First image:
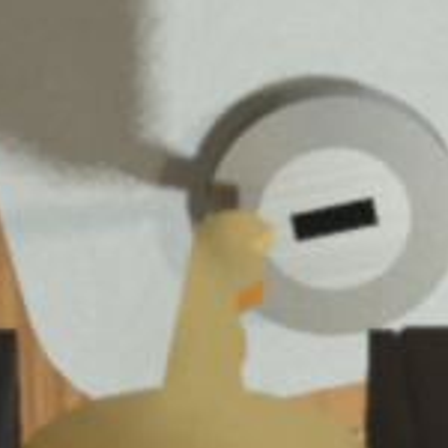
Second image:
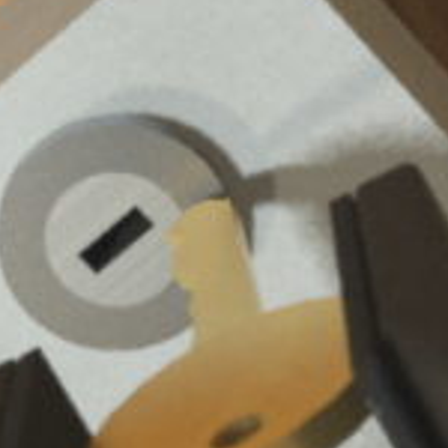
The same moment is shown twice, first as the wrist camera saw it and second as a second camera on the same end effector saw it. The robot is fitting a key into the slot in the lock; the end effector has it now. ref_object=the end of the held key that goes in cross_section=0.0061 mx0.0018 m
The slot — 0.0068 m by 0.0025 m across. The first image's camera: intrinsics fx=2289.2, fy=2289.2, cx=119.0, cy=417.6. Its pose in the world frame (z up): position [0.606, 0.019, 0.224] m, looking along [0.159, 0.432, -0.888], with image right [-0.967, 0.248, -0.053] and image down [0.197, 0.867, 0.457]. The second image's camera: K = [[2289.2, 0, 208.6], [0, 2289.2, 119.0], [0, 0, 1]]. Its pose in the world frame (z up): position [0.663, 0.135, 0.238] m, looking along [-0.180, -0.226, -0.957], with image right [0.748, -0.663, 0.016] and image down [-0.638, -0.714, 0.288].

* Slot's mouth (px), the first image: x=334, y=219
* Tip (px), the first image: x=237, y=221
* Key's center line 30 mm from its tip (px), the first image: x=208, y=392
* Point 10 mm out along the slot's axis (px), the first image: x=338, y=269
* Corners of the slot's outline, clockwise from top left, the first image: x=289, y=214, x=373, y=196, x=379, y=224, x=295, y=242
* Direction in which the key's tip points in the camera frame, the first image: [0.11, -0.46, 0.88]
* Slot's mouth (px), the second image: x=116, y=240
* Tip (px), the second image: x=199, y=214
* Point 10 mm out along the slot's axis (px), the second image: x=113, y=281
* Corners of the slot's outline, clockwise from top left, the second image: x=76, y=254, x=135, y=204, x=155, y=225, x=96, y=275
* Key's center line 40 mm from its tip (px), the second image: x=236, y=393
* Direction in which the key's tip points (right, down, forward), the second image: [-0.06, -0.26, 0.96]
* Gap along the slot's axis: 2.2 mm
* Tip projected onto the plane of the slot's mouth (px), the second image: x=199, y=206
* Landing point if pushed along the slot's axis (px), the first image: x=237, y=210
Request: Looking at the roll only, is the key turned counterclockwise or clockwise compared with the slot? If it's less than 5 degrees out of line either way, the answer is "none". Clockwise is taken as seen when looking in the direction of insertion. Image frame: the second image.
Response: Clockwise
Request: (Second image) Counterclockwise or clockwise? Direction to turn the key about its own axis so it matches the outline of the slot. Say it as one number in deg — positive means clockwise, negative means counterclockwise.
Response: -13
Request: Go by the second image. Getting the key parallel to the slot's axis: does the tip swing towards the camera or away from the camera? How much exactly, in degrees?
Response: Towards, 2 degrees
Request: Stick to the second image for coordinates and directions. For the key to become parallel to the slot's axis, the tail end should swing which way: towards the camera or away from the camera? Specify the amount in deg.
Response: Away, 2 degrees
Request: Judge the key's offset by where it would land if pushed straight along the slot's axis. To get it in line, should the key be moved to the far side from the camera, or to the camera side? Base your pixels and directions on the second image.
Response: To the far side from the camera, 3.2 mm.
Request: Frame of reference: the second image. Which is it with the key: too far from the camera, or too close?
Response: Too close to the camera, 3.2 mm.
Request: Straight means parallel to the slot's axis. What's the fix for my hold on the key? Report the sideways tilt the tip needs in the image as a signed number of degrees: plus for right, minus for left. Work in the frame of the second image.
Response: 3°
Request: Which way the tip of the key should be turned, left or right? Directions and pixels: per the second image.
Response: It should be turned to the right.
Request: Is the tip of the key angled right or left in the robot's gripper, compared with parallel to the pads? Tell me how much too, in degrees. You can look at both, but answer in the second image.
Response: Left, 5 degrees
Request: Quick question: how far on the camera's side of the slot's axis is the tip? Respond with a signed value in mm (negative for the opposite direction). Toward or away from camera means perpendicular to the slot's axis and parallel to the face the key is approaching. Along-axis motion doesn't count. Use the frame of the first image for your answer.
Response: 1.0
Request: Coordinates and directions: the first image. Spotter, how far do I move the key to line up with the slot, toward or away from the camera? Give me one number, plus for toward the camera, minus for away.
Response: -1.0 mm
